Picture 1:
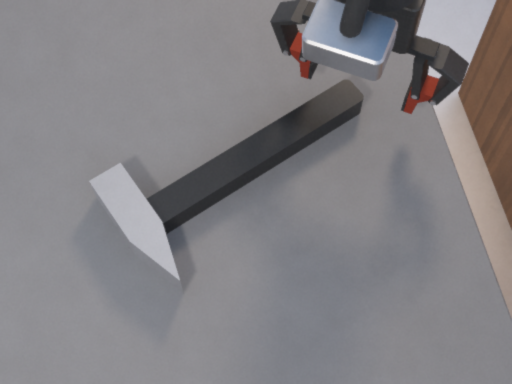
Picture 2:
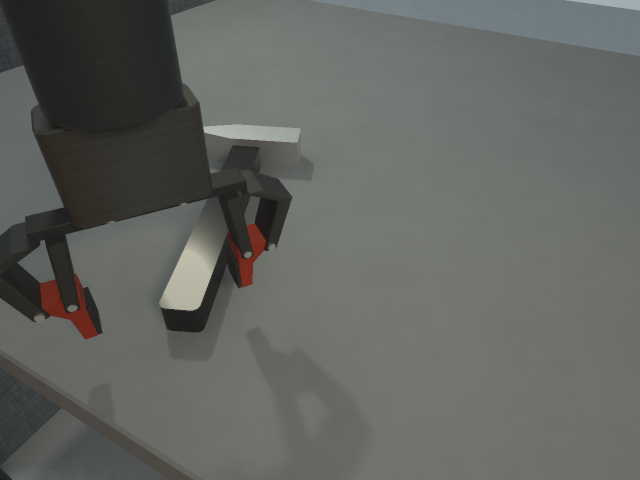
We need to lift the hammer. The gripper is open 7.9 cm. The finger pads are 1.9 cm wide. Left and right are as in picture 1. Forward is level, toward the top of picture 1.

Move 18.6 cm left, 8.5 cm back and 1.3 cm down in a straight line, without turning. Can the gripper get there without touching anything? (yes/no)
no
